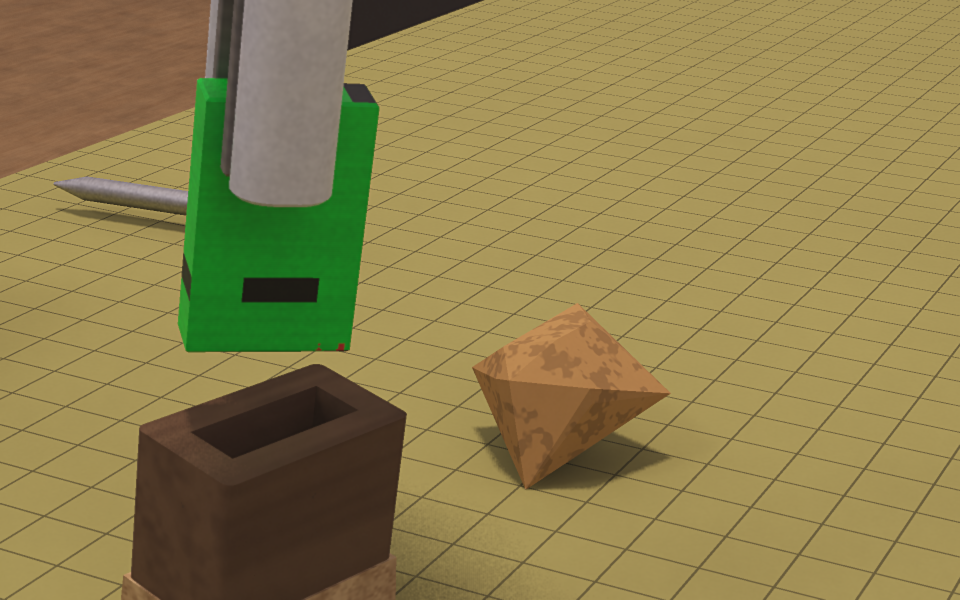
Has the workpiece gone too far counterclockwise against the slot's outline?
No
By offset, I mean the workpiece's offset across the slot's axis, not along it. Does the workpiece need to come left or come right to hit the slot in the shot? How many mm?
Right, 2 mm
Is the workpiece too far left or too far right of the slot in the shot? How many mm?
Left, 2 mm
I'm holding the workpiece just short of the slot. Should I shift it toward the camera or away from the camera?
I should shift it toward the camera.
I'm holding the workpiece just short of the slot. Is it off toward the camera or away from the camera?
It's off away from the camera.
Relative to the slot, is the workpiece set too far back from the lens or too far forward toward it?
Too far back from the lens, 3 mm.
